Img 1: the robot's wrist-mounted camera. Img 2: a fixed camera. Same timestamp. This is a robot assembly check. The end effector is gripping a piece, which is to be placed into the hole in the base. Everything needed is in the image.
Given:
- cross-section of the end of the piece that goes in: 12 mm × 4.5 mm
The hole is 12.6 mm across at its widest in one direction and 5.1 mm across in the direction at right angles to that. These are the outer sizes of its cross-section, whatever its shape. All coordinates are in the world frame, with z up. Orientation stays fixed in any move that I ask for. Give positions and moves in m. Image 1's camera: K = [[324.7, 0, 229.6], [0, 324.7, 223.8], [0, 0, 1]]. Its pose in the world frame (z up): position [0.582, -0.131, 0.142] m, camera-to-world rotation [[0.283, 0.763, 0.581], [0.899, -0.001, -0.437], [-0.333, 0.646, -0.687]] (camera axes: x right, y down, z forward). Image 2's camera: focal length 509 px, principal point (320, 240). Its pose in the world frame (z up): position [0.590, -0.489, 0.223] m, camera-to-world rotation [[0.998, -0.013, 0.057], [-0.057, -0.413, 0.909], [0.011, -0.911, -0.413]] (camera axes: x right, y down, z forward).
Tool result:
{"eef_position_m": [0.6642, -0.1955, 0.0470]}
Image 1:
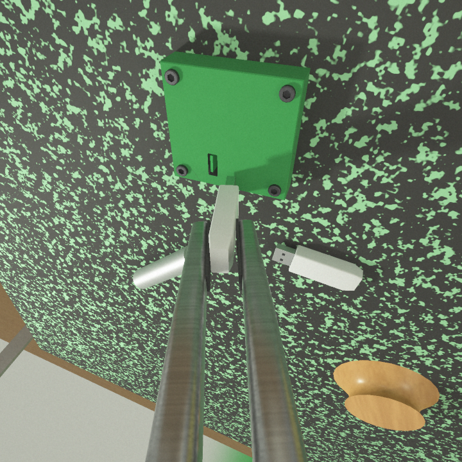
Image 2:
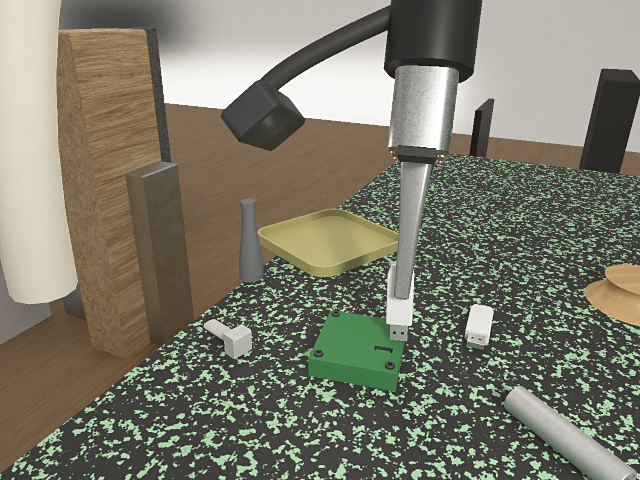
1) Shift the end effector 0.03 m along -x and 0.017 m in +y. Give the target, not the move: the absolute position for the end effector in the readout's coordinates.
[0.6342, -0.1785, 0.0470]

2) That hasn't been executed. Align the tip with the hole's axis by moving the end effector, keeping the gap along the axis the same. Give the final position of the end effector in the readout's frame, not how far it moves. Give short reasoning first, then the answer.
Now at [0.6642, -0.1955, 0.0470]
Move by [-0.0116, -0.0075, 0.0000]
x: 0.6642 - 0.0116 = 0.6526
y: -0.1955 - 0.0075 = -0.2030
z: 0.0470 + 0.0000 = 0.0470
Final answer: [0.6526, -0.2030, 0.0470]
